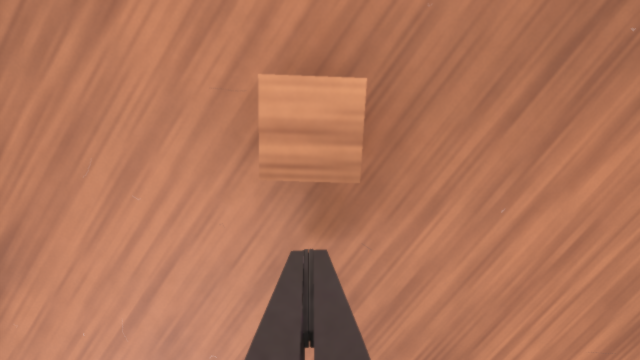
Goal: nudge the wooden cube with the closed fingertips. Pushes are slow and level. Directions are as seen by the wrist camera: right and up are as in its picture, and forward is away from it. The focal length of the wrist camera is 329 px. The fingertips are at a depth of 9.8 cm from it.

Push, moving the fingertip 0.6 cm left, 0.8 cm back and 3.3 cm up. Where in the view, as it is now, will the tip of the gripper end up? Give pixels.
(285, 145)

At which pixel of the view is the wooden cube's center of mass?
(311, 126)

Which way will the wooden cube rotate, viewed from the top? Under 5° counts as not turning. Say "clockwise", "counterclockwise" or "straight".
clockwise
